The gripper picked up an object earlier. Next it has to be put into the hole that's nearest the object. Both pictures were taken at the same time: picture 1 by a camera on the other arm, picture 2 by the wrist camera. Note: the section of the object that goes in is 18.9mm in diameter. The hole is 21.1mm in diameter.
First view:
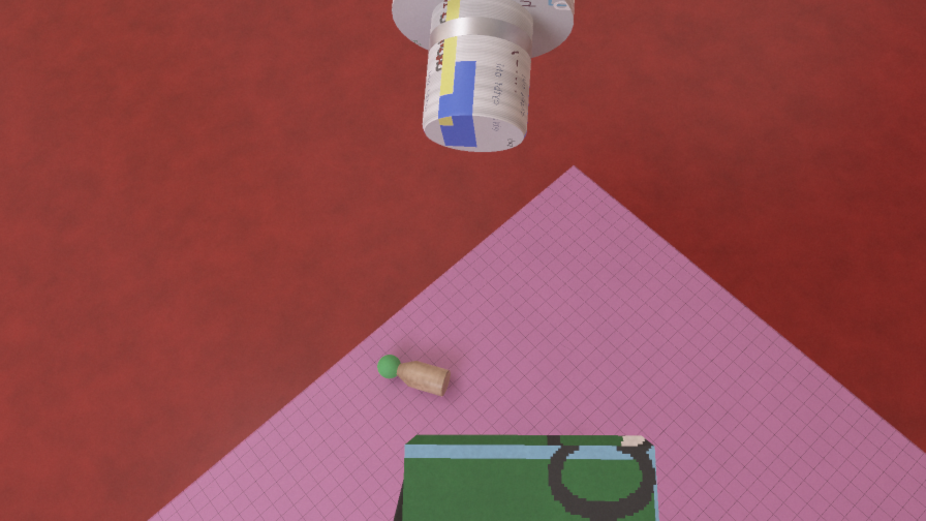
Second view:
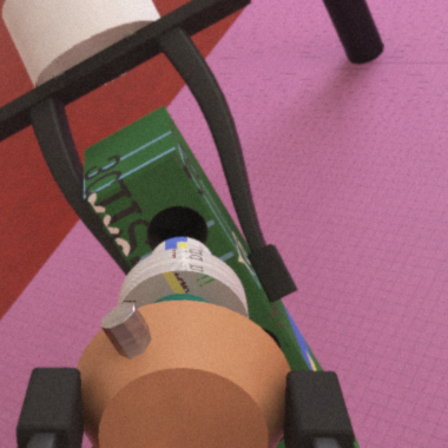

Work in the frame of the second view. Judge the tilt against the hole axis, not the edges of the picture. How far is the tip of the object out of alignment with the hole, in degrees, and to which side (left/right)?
5 degrees, right
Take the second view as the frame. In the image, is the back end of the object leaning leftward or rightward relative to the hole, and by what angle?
Leftward, 5°
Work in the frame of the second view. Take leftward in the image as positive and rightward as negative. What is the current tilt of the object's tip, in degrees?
-5°
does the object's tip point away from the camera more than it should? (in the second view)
yes
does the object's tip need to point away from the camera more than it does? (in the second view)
no
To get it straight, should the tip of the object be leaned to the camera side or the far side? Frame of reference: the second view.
Lean it 3° to the camera side.
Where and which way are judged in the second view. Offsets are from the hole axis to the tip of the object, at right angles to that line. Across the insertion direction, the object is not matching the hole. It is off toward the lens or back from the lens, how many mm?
Toward the lens, 19.2 mm.
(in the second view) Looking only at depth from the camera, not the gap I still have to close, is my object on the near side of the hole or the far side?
It's on the near side.
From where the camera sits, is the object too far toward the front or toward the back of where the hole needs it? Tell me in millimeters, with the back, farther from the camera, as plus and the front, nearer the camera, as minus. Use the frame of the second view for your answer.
-19.2 mm
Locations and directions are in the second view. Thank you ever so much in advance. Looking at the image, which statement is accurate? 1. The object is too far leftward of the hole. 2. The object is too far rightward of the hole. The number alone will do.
1
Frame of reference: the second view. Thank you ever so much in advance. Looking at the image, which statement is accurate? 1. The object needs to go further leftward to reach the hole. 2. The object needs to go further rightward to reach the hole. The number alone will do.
2
